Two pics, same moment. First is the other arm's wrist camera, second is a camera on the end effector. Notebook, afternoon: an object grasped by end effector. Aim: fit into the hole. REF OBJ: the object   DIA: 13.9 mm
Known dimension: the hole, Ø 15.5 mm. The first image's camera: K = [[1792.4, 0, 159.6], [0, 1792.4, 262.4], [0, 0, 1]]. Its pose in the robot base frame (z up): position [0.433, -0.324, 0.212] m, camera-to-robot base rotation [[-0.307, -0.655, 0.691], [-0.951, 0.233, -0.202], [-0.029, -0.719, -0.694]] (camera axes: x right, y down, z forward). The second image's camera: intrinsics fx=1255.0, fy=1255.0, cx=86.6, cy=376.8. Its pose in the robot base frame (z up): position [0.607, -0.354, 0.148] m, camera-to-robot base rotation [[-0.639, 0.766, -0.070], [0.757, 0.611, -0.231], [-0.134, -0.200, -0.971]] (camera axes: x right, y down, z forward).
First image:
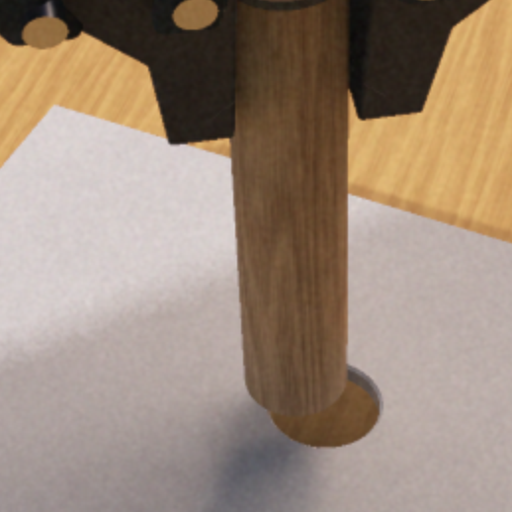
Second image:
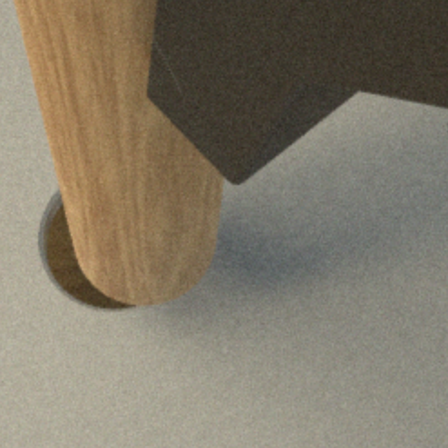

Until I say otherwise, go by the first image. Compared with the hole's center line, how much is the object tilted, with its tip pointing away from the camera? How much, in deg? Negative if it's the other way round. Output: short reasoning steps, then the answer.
If it were straight, the object would be seen about 42° from end-on
It's seen about 39° from end-on
Its top leans 42 - 39 = 3° toward the camera, so its tip points away from the camera
Answer: 3
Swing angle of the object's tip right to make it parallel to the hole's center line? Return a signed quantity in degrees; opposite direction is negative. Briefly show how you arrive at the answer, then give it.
Tip at (295, 379)
50 mm back along its center line: (287, 105)
If it were straight, that would be at (305, 88)
The difference has a component of 17.0 px left
At about 8.67 px/mm, that's 17.0 / 8.67 = 2.0 mm
Its top leans asin(2.0 / 50) = 2° that way, so its tip points right
Answer: -2
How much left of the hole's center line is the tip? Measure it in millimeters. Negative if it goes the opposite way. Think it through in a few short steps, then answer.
Tip at (295, 379), hole at (324, 403)
Gap along the axis ≈ 7.0 mm
Pushed straight in, it lands at (294, 412)
Its miss has a component of 29.2 px left
Scale that way ≈ 7.24 px/mm
Offset = 29.2 / 7.24 = 4.0 mm
Answer: 4.0
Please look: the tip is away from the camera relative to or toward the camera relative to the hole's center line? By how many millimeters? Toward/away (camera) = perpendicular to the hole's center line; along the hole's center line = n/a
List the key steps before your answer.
The first image: tip at (295, 379), hole at (324, 403)
The second image: tip at (144, 238), hole at (115, 236)
Let g be the gap along the axis, d the offset away from the first image's camera, and s the offset to the right in the first image
s ≈ -4.0 mm
In the first image it looks 3.0 mm out along the axis: 0.66 g + 0.75 d + 0.01 s = 3.0
In the second image it looks 2.6 mm across the axis (right is positive): -0.99 d - 0.14 s = 2.6
Solving: g = 6.9 mm, d = -2.1 mm
Answer: 2.1 mm toward
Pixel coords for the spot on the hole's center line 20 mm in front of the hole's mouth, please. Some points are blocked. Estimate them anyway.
(329, 301)
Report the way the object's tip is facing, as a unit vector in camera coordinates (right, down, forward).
[0.07, 0.68, 0.73]
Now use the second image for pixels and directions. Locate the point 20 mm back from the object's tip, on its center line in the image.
(140, 165)
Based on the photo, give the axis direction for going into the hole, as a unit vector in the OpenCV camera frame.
[0.13, 0.20, 0.97]
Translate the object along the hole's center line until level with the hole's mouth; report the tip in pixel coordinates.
(150, 259)
